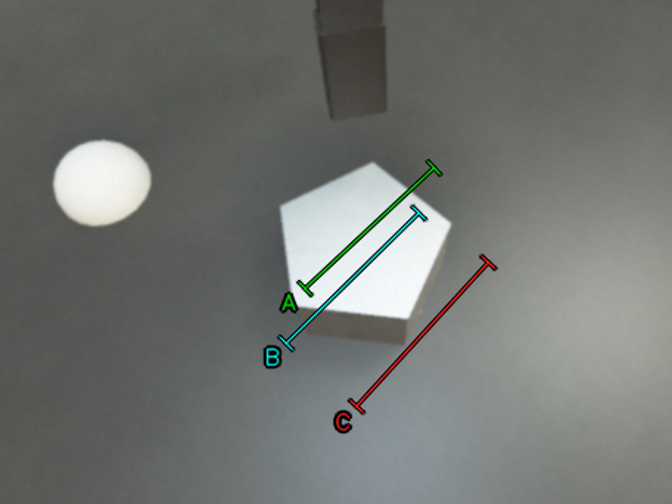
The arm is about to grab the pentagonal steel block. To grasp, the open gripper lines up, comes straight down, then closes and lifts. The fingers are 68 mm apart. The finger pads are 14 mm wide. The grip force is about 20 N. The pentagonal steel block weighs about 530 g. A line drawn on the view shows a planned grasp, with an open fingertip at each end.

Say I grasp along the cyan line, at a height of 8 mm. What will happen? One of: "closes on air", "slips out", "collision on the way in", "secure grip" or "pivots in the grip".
secure grip
